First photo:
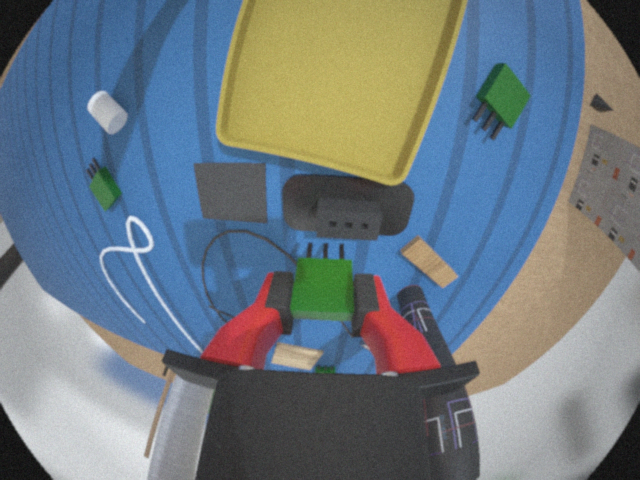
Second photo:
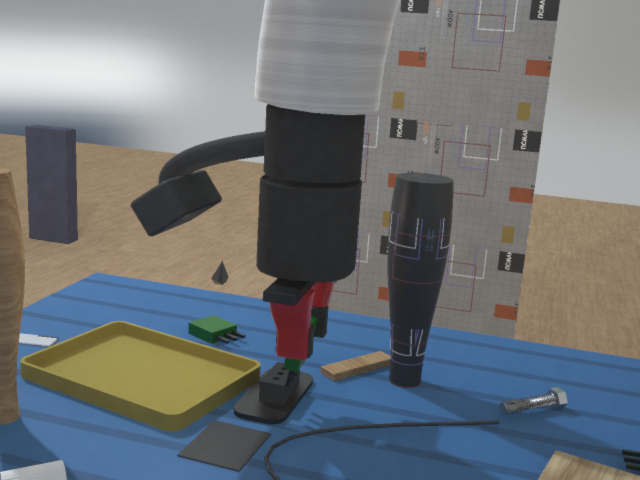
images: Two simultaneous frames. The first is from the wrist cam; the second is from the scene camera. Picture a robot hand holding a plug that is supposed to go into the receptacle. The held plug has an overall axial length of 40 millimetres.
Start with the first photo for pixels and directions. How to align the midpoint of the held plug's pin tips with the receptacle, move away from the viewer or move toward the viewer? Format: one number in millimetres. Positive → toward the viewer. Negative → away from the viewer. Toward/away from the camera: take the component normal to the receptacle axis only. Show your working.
The first photo: leading end at [326, 244], receptacle at [348, 226]
The second photo: leading end at [291, 380], receptacle at [280, 373]
Let g be the gap along the axis, d the offset away from the first photo's camera, and s the offset to the right in the first photo
s ≈ -11.8 mm
In the first photo it looks 8.1 mm out along the axis: 0.54 g + 0.84 d + 0.08 s = 8.1
In the second photo it looks -3.9 mm out along the axis: 0.91 g - 0.09 d + 0.41 s = -3.9
Solving: g = 2.0 mm, d = 9.5 mm
=> 9.5

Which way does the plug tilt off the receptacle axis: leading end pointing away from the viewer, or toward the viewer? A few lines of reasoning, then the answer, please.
If it were straight, the plug would be seen about 37° from end-on
It's seen about 47° from end-on
Its rear end leans 47 - 37 = 10° away from the viewer, so its leading end points toward the viewer
=> Toward

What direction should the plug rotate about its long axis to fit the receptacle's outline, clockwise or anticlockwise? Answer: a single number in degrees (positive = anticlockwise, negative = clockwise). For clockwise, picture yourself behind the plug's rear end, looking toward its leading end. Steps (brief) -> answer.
Across its leading end, its midline runs from [308, 244] to [343, 245]
Matched to the receptacle, that would run from [308, 243] to [343, 245]
So it's rolled about 2° anticlockwise
=> -2

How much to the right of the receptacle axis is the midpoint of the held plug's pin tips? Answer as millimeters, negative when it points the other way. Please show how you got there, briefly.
Leading end at [326, 244], receptacle at [348, 226]
Gap along the axis ≈ 2.0 mm
Pushed straight in, it lands at [326, 242]
Its miss has a component of 23.4 px to the left
Scale that way ≈ 1.97 px/mm
Offset = 23.4 / 1.97 = 11.9 mm
=> -11.9
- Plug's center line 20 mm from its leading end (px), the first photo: [324, 276]
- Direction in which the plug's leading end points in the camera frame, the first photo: [0.06, -0.72, 0.69]
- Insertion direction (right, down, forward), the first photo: [0.04, -0.59, 0.81]
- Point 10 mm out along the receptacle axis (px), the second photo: [281, 358]
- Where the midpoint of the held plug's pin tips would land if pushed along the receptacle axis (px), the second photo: [291, 383]

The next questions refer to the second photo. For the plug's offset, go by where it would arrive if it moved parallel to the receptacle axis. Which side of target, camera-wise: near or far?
Near.

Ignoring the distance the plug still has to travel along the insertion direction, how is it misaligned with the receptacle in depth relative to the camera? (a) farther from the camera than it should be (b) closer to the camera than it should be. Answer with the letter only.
b
